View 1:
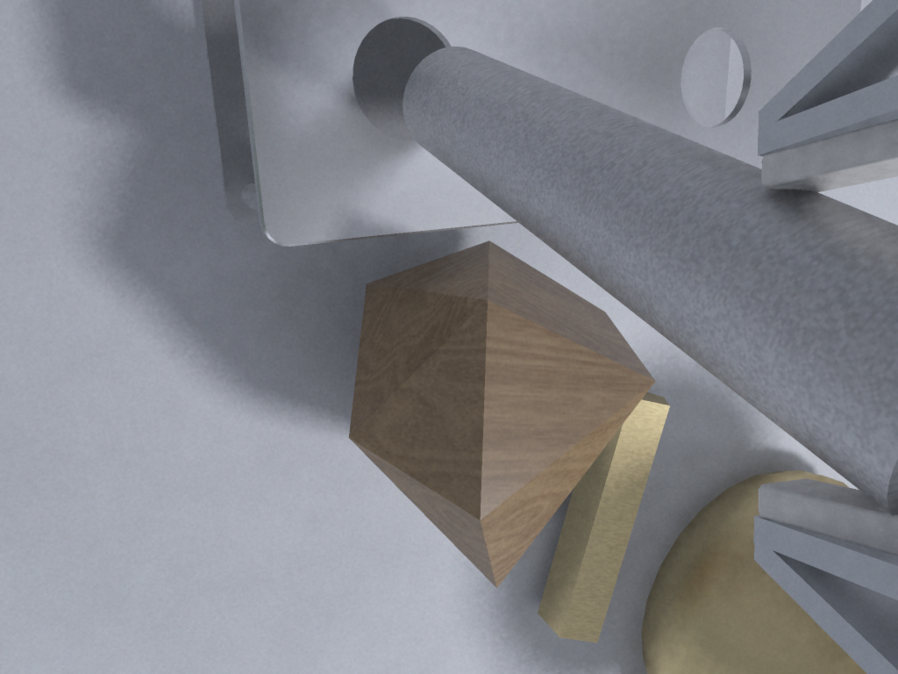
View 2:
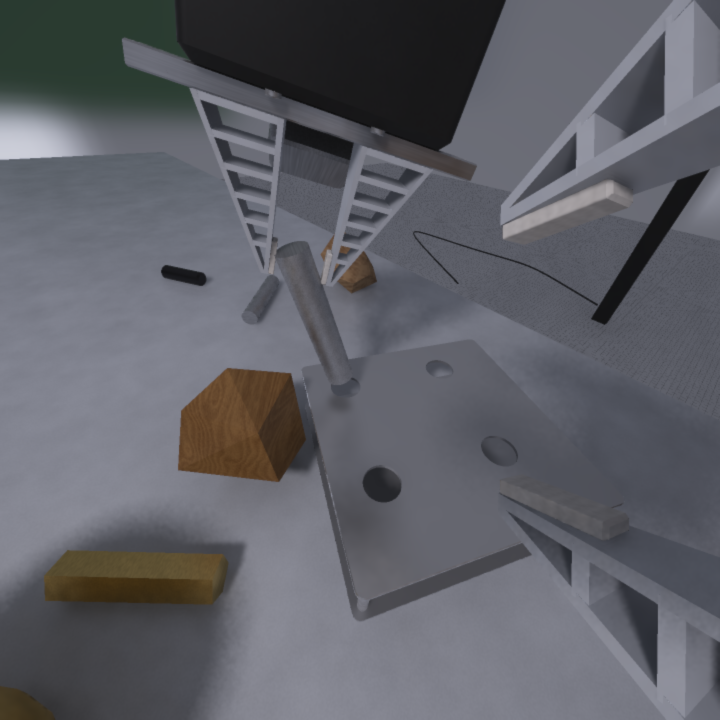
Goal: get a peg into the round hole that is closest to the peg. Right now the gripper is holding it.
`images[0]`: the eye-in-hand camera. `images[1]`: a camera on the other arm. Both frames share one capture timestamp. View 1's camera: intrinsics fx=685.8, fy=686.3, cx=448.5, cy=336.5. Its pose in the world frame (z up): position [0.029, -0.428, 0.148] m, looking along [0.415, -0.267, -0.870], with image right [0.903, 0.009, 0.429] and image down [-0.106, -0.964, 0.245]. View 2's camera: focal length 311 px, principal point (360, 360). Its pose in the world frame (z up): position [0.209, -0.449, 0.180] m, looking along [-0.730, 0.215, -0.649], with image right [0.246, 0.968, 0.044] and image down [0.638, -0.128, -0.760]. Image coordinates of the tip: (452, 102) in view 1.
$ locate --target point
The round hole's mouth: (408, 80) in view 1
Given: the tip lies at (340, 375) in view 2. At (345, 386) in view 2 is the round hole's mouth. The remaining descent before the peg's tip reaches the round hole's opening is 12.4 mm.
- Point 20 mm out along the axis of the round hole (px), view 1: (464, 68)
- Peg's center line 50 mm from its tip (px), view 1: (665, 228)
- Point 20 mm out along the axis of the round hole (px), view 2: (346, 362)
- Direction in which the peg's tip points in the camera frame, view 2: [0.22, 0.71, 0.67]
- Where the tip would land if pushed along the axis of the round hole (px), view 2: (340, 389)
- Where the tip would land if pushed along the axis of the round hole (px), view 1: (419, 106)
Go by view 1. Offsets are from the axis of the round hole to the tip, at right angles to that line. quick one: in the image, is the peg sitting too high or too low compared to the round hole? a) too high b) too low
b
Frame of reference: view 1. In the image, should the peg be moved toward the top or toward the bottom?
Top
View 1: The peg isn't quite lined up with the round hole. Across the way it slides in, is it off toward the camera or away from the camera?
away
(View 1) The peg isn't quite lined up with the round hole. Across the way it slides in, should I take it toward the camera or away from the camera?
toward
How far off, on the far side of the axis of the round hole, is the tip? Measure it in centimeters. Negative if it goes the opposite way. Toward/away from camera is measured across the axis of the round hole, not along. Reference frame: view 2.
-0.27
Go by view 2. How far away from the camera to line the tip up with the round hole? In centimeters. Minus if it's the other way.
+0.27
